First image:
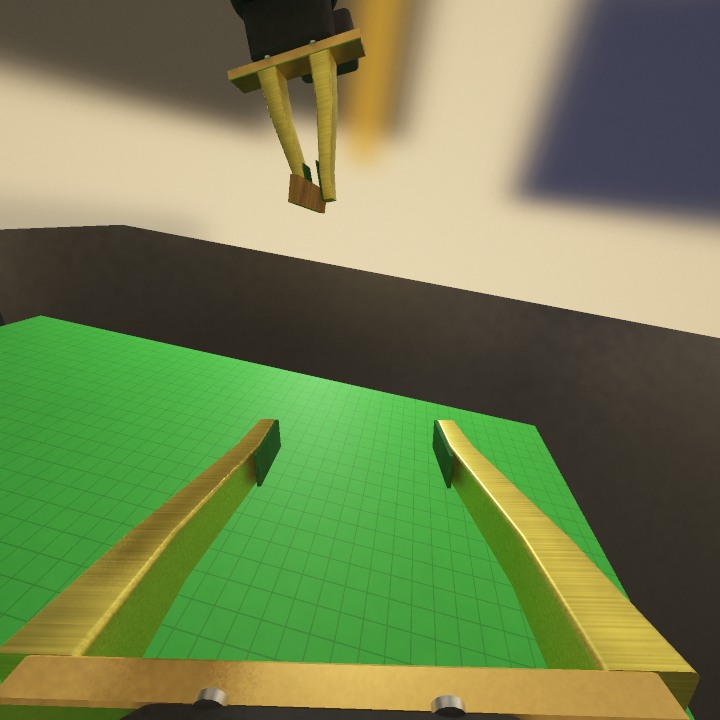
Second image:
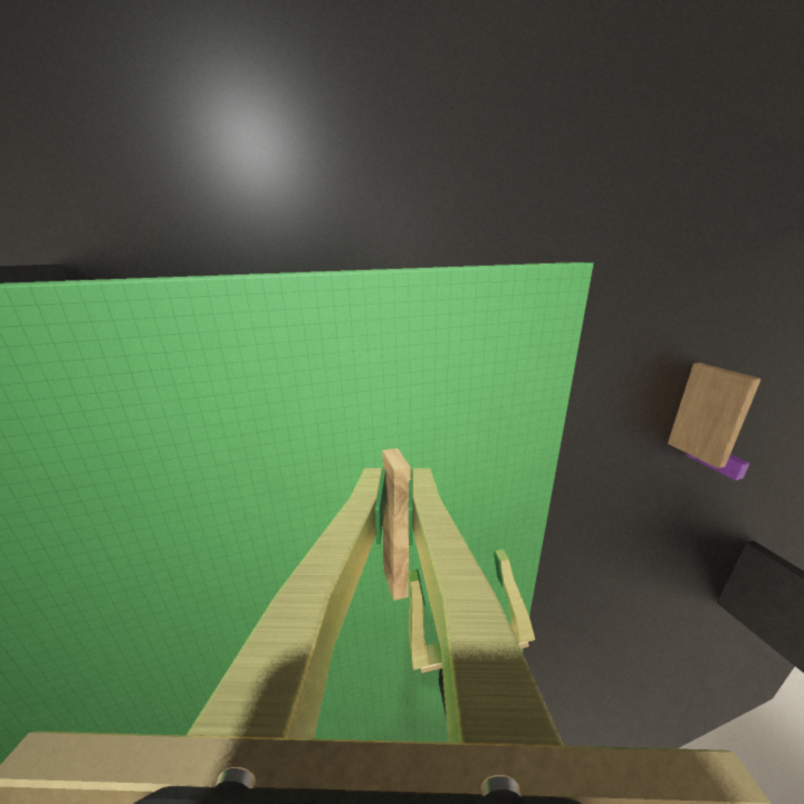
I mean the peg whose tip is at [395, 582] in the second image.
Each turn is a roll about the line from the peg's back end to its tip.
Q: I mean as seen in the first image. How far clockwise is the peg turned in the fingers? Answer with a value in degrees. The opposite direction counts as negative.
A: 19
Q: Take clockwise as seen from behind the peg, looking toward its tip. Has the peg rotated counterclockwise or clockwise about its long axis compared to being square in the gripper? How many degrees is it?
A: counterclockwise, 19°
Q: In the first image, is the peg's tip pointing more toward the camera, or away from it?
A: toward
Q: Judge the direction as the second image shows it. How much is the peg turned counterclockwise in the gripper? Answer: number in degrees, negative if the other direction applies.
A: 19
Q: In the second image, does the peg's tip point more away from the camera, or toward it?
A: away
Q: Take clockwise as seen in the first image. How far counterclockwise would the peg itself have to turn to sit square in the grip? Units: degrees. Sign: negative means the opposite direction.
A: 19
